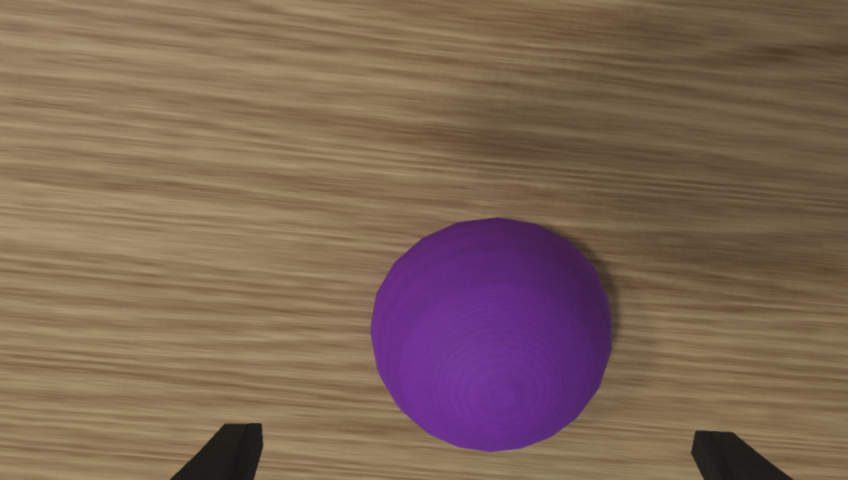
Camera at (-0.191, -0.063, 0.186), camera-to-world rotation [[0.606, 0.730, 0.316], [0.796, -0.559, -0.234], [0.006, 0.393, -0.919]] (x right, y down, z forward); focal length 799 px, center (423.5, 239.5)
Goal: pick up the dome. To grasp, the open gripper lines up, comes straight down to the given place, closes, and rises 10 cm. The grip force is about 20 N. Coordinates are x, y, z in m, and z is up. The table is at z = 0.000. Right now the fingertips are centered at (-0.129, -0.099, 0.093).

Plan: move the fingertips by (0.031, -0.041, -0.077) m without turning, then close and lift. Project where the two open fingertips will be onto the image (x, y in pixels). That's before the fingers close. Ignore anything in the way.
(280, 407) and (519, 411)

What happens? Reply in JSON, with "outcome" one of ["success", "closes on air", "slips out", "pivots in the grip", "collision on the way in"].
{"outcome": "collision on the way in"}

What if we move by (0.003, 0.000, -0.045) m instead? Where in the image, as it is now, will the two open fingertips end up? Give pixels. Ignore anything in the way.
(316, 303) and (628, 309)
